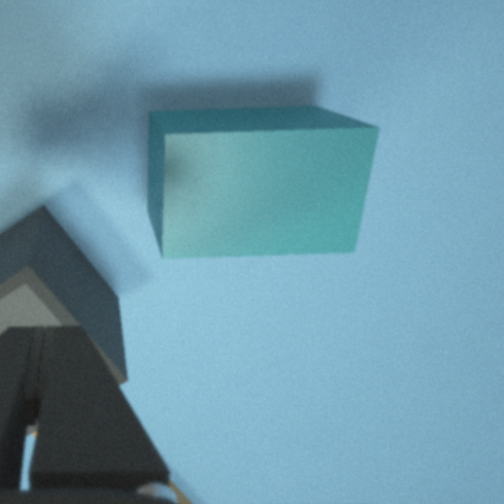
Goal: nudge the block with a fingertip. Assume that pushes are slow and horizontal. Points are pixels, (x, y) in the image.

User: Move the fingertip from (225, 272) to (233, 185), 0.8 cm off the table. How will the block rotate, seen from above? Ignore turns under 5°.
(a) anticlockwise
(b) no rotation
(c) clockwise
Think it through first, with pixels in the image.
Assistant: In the image, it goes mostly up.
The center of mass is at (244, 176). Projected to the push's height, it's at (234, 167).
The push's line passes through the center of mass.
Pushing up, through the center of mass, slides it with almost no turn.
Answer: b
